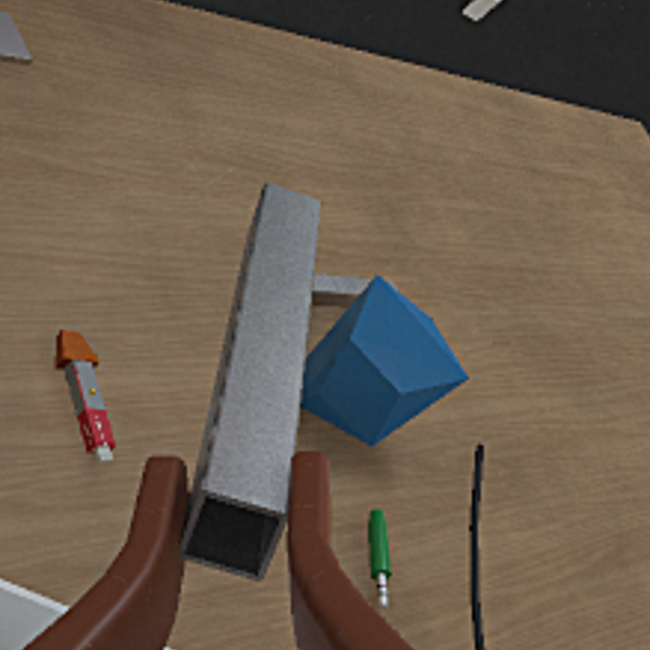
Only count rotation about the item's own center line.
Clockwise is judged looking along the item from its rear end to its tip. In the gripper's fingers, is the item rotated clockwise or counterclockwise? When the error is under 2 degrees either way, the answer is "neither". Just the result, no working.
Clockwise
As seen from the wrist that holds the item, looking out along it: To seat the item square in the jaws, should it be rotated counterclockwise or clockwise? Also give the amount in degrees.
21.4 degrees counterclockwise
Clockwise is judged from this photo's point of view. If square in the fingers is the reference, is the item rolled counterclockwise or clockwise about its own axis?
Clockwise
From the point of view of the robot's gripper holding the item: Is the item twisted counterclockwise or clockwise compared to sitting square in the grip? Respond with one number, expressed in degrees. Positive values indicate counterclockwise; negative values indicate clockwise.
-21.4
